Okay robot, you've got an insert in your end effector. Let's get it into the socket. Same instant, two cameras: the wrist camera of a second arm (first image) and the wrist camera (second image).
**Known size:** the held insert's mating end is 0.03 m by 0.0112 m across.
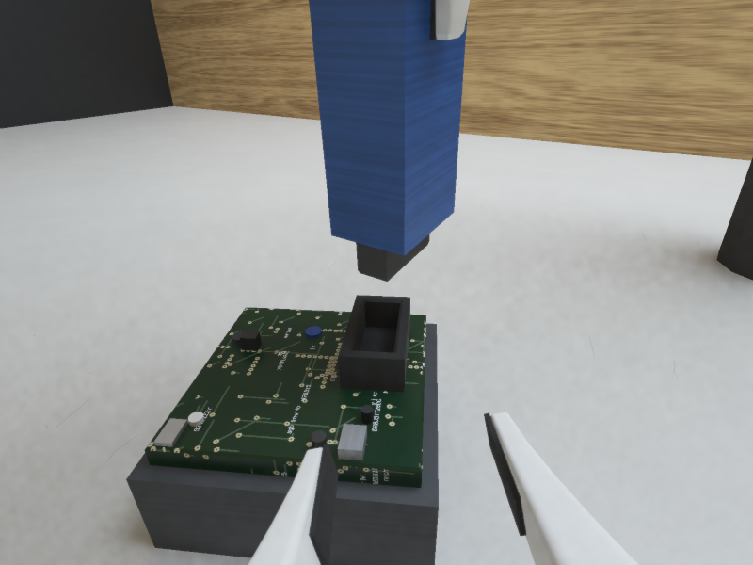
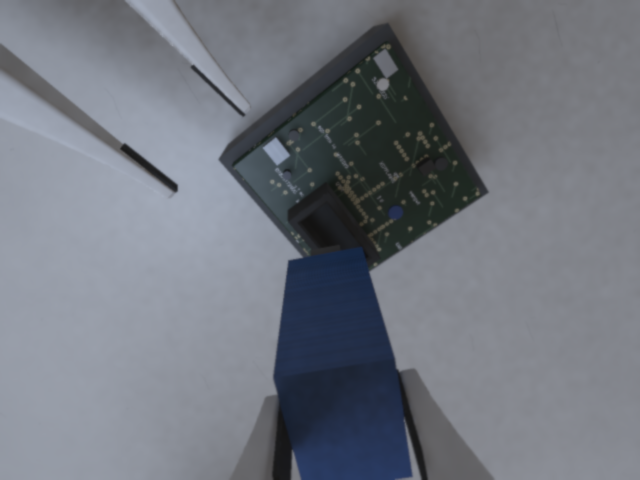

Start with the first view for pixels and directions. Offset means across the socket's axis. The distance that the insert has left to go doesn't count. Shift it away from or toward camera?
Toward
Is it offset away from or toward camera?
Away
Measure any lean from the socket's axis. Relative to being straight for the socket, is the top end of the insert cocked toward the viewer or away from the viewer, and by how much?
Toward the viewer, 5°
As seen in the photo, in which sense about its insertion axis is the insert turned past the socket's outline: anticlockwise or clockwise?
clockwise
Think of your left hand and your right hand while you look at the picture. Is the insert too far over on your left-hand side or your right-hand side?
It's too far over on the right-hand side.
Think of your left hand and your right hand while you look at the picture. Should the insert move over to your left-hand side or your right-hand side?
It should move over to the left-hand side.
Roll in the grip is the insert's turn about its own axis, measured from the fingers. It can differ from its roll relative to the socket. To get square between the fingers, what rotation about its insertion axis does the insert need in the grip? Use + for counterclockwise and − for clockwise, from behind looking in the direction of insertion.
2°
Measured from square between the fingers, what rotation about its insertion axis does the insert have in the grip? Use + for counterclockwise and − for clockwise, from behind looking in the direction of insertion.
-2°
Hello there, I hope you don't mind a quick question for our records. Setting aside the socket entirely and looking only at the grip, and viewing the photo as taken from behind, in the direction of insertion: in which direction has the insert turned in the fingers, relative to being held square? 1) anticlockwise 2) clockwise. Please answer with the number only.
2
